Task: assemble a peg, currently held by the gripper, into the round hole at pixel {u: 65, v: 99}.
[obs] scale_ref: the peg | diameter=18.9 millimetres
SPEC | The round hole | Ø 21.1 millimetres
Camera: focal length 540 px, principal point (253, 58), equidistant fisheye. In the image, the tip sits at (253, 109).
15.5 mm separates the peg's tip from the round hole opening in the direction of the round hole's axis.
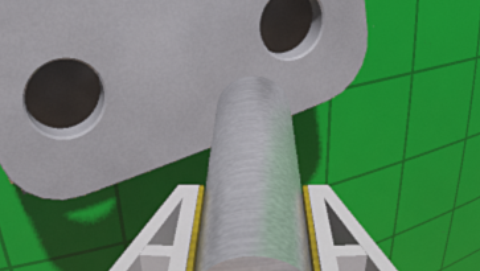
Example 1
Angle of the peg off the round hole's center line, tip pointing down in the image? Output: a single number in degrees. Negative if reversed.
-3
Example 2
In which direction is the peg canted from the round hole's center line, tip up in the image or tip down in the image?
up
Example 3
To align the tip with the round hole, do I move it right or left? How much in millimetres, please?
45.7 mm left
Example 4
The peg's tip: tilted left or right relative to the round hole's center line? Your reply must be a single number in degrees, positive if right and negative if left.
27
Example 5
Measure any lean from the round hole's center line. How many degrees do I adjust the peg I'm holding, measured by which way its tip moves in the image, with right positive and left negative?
-27°
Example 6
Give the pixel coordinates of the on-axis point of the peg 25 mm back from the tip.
(253, 160)
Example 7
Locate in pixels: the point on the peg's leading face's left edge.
(216, 108)
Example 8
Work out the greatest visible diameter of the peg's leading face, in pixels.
73
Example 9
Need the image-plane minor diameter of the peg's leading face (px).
65
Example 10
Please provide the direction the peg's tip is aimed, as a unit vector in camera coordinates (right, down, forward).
[0.00, -0.36, 0.93]
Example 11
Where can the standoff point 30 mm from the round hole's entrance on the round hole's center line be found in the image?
(85, 149)
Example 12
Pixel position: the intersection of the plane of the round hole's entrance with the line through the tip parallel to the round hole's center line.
(228, 90)
